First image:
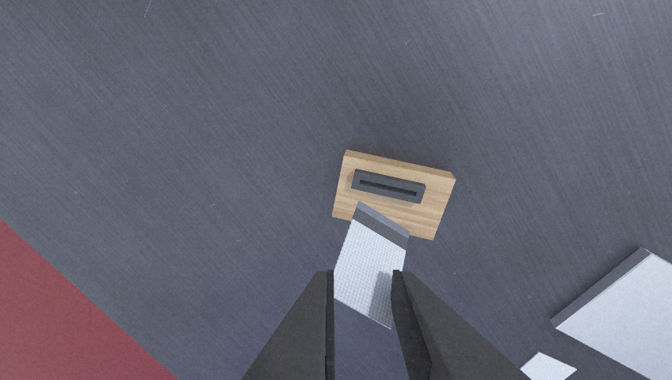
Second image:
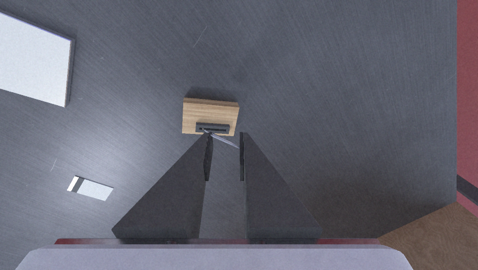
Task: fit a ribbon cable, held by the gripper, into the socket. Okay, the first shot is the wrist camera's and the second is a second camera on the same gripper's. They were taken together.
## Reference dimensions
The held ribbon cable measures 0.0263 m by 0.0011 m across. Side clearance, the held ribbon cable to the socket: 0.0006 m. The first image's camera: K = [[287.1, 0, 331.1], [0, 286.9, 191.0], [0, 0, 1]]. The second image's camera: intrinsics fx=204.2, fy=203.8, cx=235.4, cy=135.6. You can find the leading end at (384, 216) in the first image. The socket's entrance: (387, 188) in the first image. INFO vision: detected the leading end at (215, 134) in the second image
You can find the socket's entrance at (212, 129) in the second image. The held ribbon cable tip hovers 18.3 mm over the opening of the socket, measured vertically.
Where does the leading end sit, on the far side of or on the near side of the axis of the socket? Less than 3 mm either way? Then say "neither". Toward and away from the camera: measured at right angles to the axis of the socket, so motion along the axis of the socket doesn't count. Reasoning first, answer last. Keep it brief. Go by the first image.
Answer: The first image: leading end at (384, 216), socket at (387, 188)
The second image: leading end at (215, 134), socket at (212, 129)
Let g be the gap along the axis, d the offset away from the first image's camera, and s the offset to the right in the first image
s ≈ -1.9 mm
In the first image it looks 12.2 mm out along the axis: 0.37 g + 0.93 d + 0.02 s = 12.2
In the second image it looks 4.8 mm out along the axis: 0.54 g - 0.84 d + 0.05 s = 4.8
Solving: g = 18.2 mm, d = 5.9 mm
So: far side
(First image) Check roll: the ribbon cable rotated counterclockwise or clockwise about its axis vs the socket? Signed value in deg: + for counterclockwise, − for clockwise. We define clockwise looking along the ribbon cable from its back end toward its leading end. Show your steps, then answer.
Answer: Across its leading end, its midline runs from (358, 201) to (408, 231)
Matched to the socket, that would run from (355, 207) to (414, 225)
So it's rolled about 23° clockwise
So: -23
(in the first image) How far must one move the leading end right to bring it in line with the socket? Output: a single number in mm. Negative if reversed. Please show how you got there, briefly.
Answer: Leading end at (384, 216), socket at (387, 188)
Gap along the axis ≈ 18.3 mm
Pushed straight in, it lands at (384, 199)
Its miss has a component of 4.0 px left
Scale that way ≈ 2.1 px/mm
Offset = 4.0 / 2.1 = 1.9 mm
So: 1.9
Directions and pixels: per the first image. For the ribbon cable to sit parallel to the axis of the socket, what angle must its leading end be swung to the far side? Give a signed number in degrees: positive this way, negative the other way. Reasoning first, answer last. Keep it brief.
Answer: Leading end at (384, 216)
30 mm back along its center line: (367, 279)
If it were straight, that would be at (384, 257)
The difference has a component of 27.0 px to the far side
At about 2.37 px/mm, that's 27.0 / 2.37 = 11.4 mm
Its back end leans asin(11.4 / 30) = 22° that way, so its leading end points to the near side
So: 22
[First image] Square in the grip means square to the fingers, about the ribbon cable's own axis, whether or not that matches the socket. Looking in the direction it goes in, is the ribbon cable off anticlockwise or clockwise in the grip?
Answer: clockwise
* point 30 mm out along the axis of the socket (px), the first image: (389, 216)
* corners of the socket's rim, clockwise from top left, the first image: (360, 179), (416, 192), (415, 196), (359, 184)
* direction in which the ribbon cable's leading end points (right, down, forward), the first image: [0.32, -0.70, 0.64]
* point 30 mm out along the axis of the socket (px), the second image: (215, 147)
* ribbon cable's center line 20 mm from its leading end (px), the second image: (220, 138)
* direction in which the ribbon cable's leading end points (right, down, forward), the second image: [-0.32, -0.16, 0.93]
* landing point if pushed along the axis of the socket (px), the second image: (213, 124)
